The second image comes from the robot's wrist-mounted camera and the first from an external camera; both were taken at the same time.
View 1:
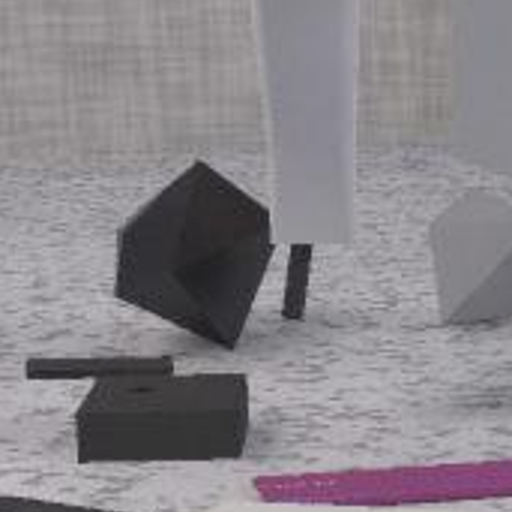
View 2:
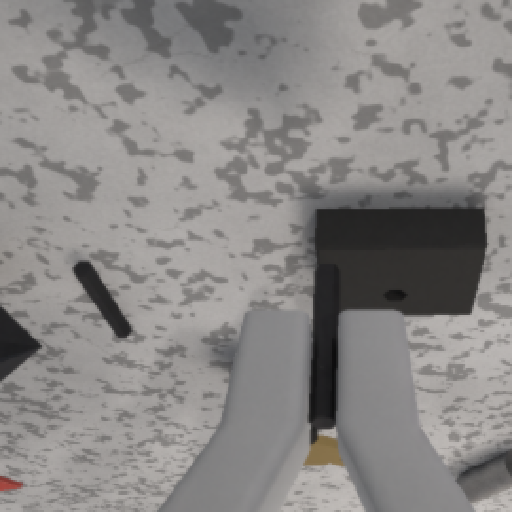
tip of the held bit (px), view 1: (292, 318)
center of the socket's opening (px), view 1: (140, 389)
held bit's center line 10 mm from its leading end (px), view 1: (299, 263)
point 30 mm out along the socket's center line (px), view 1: (131, 218)
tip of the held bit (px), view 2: (327, 269)
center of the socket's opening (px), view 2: (395, 295)
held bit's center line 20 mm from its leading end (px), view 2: (325, 366)
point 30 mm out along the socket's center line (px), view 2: (397, 431)
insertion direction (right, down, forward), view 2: [0.00, -0.87, 0.50]
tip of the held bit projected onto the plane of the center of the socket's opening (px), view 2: (329, 221)
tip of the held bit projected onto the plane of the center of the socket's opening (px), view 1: (294, 374)

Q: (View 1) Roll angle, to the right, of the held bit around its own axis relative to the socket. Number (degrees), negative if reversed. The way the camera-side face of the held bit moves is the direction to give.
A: -1

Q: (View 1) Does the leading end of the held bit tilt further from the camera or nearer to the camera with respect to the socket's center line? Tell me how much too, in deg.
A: 2° further

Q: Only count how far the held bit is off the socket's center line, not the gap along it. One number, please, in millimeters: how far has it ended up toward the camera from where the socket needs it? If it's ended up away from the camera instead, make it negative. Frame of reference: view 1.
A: -10.6 mm

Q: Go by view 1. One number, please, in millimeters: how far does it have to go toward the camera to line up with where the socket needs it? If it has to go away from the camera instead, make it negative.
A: +10.6 mm

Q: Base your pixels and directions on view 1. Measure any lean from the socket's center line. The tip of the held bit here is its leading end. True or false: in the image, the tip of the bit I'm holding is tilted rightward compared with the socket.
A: False

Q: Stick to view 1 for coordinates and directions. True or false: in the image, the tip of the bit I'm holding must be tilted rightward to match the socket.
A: True
